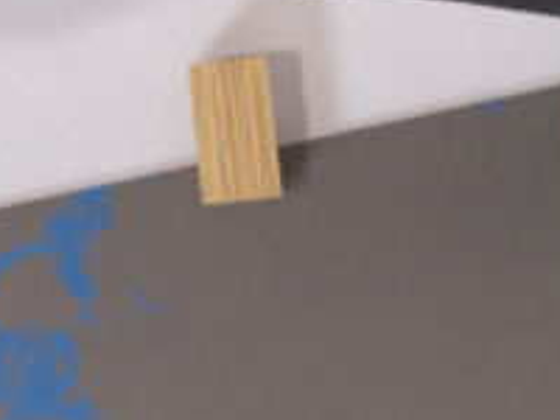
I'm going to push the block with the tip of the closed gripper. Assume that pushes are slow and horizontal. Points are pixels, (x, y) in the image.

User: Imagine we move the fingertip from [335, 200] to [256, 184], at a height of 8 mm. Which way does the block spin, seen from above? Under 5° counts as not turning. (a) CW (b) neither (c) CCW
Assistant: a
